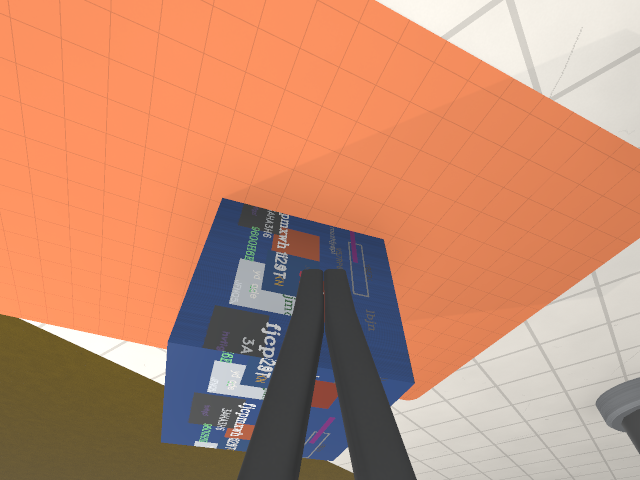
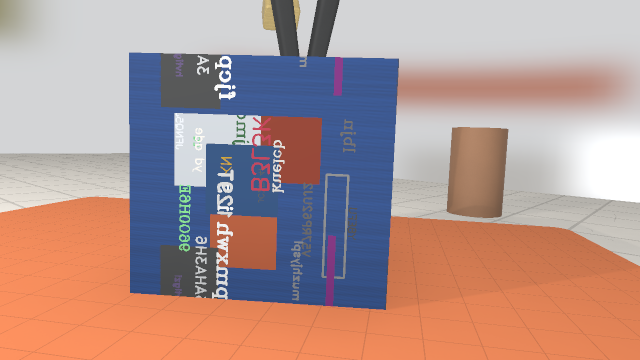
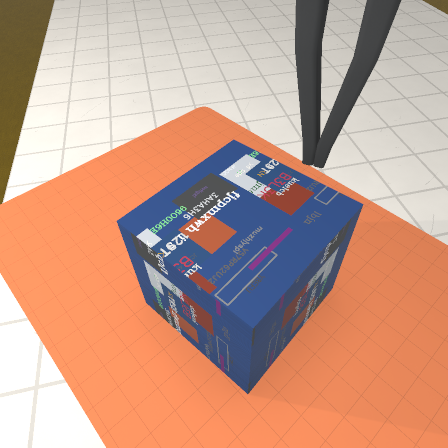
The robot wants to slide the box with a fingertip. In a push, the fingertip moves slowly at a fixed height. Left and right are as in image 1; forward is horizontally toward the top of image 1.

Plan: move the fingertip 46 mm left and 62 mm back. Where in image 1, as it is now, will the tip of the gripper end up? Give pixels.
[224, 372]

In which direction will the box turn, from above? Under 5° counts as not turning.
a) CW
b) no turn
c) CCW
c

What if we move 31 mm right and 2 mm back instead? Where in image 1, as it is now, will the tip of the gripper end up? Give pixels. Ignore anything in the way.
[412, 287]

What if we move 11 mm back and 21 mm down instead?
[323, 262]
